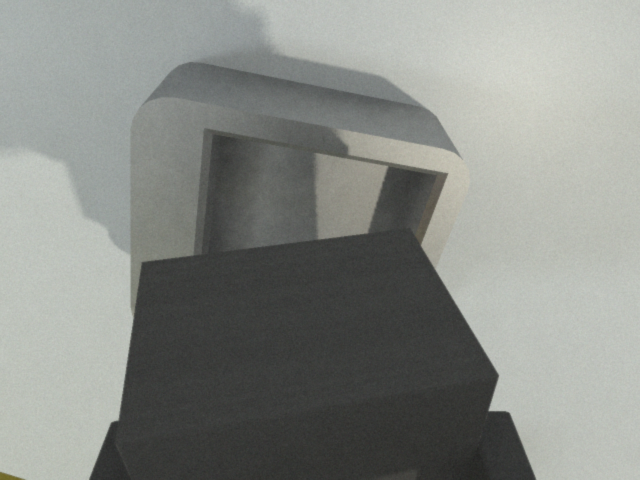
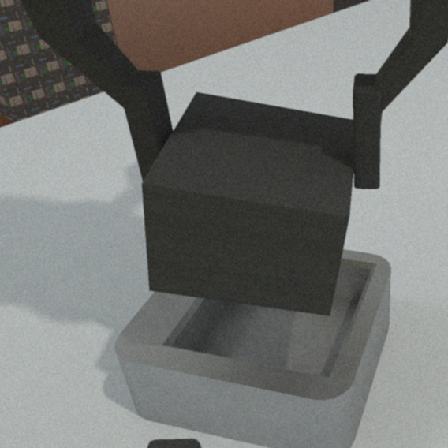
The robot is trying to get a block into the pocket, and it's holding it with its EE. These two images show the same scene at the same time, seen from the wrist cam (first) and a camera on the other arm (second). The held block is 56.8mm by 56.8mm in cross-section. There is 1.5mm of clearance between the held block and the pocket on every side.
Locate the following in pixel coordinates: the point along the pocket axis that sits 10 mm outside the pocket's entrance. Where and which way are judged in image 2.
[276, 281]
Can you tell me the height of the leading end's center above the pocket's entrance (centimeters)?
2.98 cm
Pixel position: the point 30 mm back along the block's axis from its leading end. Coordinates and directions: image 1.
[309, 448]
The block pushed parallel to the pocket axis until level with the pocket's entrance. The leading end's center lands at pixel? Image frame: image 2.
[265, 308]
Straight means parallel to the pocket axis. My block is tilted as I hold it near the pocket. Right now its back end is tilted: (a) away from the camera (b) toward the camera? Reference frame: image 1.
a
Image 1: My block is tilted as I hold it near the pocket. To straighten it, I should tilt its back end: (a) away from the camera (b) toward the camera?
b
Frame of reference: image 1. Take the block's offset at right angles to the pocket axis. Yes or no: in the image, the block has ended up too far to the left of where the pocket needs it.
Yes
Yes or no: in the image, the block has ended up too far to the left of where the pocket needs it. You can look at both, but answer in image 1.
Yes
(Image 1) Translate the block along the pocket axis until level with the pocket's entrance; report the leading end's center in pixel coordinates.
[291, 264]
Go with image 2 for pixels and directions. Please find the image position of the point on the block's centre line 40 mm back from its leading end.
[264, 151]
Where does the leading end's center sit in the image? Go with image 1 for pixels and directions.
[287, 336]
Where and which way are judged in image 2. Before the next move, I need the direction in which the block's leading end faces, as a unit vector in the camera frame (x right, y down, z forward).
[-0.19, 0.77, 0.61]
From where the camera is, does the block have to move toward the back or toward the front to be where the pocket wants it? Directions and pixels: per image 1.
front
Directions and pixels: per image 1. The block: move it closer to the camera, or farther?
Closer
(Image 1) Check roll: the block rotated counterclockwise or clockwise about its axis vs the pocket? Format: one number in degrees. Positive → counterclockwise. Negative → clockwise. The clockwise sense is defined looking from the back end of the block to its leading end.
+13
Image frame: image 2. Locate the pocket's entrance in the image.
[278, 301]
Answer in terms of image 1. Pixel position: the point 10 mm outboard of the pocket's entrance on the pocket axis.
[306, 273]
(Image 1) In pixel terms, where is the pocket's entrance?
[306, 252]
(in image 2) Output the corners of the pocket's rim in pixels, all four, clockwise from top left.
[239, 244], [371, 265], [329, 373], [169, 342]
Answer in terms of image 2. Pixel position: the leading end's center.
[256, 246]
